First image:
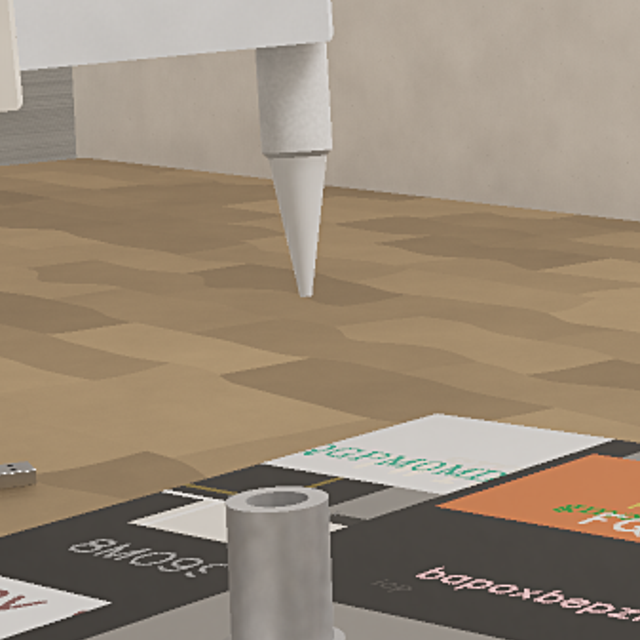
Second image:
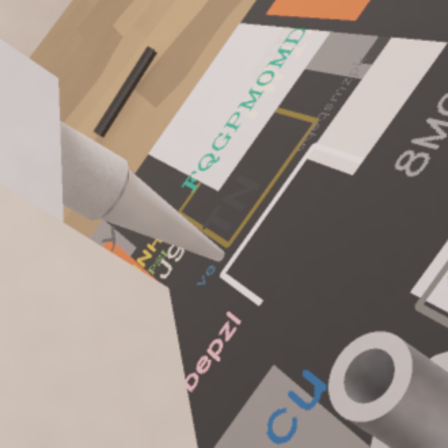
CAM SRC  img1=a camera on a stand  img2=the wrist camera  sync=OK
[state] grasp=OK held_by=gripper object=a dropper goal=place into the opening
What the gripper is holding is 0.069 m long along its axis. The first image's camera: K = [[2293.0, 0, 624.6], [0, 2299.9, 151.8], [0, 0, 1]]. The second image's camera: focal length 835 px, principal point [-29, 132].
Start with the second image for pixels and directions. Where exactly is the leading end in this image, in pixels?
[220, 256]
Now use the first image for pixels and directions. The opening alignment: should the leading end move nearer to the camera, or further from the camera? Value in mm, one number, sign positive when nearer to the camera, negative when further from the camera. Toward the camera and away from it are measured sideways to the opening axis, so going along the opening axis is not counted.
2.7
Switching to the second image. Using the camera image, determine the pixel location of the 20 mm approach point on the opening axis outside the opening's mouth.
[292, 323]
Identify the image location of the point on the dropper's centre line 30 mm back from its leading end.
[88, 178]
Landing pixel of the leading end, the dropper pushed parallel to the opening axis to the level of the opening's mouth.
[355, 349]
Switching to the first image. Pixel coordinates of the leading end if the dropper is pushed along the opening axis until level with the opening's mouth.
[313, 493]
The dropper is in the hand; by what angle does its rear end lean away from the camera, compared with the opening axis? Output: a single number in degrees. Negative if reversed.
4
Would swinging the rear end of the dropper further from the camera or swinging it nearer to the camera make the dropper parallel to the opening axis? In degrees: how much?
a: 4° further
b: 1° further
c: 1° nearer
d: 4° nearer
d
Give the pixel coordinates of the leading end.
[305, 296]
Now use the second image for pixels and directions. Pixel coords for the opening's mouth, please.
[368, 375]
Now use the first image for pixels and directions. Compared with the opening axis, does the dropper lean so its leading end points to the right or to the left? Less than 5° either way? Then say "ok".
ok
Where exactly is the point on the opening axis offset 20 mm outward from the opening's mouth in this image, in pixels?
[272, 388]
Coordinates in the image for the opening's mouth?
[277, 499]
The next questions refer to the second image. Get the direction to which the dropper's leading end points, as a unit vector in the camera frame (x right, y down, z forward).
[0.85, 0.49, 0.19]
